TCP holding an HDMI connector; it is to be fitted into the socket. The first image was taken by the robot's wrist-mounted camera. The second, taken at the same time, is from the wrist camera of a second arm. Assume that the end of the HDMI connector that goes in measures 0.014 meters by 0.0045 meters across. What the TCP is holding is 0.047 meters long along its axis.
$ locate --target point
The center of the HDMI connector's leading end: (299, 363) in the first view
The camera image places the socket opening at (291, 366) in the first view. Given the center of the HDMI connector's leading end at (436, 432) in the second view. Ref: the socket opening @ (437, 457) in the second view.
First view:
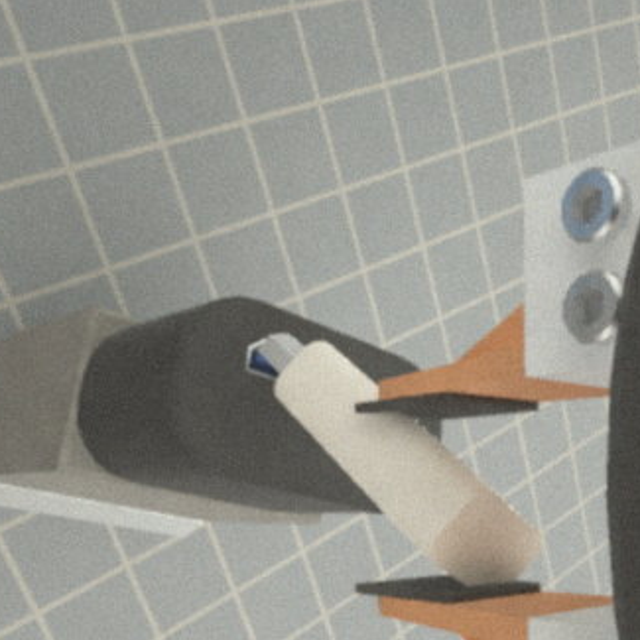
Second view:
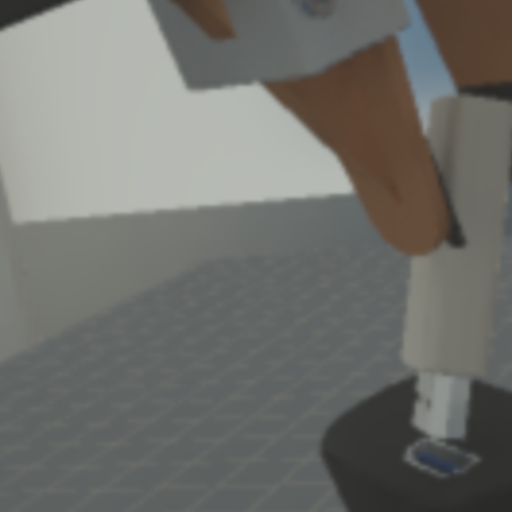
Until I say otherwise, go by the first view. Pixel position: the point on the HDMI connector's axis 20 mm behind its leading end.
(367, 429)

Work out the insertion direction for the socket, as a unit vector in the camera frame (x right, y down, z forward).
[-0.71, 0.04, 0.70]

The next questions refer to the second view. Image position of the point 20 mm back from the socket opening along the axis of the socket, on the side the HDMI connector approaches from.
(387, 337)

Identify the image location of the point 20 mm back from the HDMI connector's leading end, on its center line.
(451, 292)

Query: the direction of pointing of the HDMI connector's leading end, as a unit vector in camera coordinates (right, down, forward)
[-0.12, 0.99, 0.04]

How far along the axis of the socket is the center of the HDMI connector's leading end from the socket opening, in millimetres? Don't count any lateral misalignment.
4.6 mm

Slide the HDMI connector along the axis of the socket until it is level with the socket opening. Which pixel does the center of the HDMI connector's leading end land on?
(447, 458)

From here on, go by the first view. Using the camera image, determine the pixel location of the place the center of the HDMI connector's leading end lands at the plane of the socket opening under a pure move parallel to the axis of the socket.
(281, 366)

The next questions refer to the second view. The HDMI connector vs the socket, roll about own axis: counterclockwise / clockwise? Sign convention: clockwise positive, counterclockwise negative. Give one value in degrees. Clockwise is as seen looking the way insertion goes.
17

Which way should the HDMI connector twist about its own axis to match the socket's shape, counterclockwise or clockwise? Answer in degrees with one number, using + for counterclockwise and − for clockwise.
17

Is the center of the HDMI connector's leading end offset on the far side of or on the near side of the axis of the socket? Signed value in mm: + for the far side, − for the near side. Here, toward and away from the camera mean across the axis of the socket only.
-1.5

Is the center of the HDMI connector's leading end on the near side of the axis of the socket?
Yes

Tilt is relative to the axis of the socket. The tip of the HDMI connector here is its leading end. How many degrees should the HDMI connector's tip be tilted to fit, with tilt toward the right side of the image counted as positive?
29°

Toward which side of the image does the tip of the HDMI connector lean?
Left

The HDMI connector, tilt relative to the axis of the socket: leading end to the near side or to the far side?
Near side

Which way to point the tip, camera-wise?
Away from the camera.

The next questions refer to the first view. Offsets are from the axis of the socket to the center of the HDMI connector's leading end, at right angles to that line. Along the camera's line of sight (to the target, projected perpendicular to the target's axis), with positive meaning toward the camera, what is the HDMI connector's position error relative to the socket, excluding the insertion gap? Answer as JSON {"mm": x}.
{"mm": 1.9}

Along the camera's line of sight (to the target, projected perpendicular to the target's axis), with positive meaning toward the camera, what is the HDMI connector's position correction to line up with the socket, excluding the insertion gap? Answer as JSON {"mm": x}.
{"mm": -1.9}
